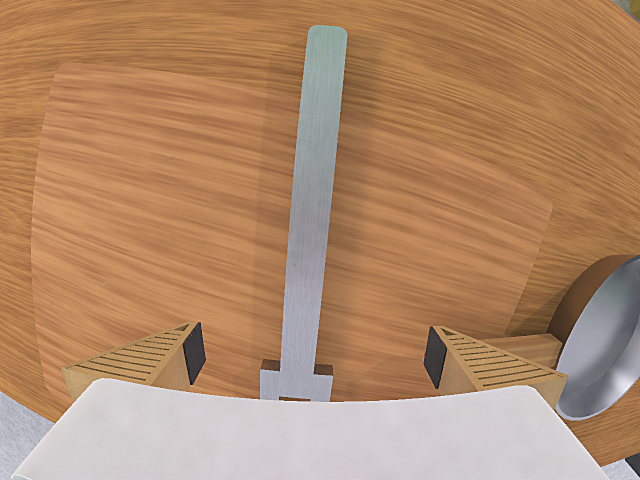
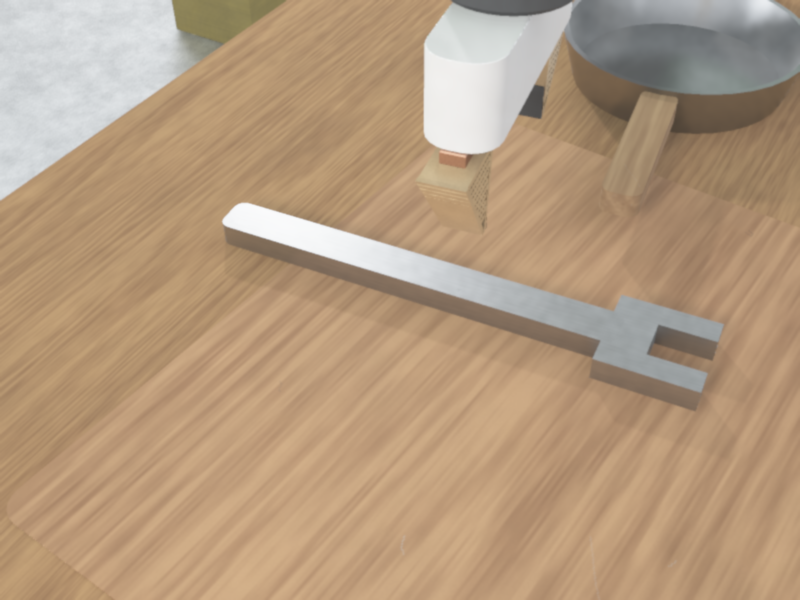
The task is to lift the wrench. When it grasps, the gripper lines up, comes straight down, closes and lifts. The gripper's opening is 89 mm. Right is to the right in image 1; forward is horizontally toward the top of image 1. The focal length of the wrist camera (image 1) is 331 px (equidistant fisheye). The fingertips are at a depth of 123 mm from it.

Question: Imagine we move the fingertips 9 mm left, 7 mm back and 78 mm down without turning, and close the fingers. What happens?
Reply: It's held firmly, and lifts cleanly.

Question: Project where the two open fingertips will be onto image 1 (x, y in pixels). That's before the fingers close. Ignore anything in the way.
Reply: (230, 288) and (373, 291)

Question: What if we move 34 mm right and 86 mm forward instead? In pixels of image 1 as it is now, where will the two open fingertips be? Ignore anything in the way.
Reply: (282, 110) and (522, 130)

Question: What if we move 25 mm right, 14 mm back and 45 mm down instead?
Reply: (279, 325) and (442, 324)

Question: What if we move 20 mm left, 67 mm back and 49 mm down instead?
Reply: (213, 392) and (356, 398)

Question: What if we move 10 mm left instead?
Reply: (181, 340) and (403, 347)

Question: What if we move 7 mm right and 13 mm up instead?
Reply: (209, 359) and (451, 360)

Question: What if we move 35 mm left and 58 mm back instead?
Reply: (160, 431) and (336, 448)
